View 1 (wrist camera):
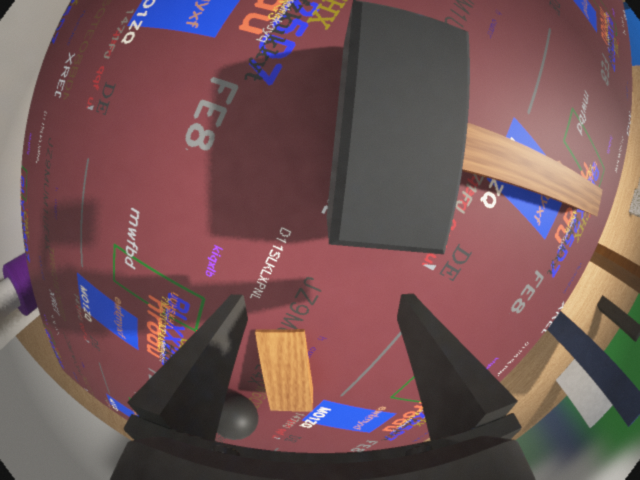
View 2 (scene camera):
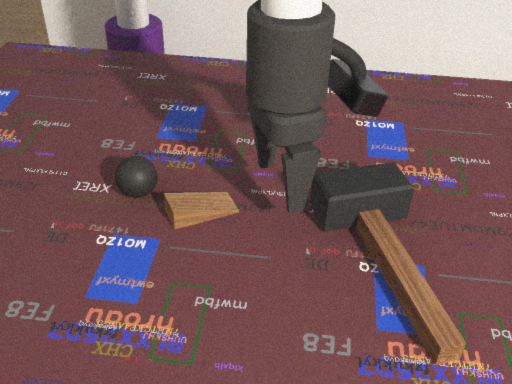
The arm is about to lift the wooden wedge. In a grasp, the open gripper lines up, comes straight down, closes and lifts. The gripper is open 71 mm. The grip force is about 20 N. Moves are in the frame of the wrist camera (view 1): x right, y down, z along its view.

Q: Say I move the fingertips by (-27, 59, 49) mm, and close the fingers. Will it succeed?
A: Yes.
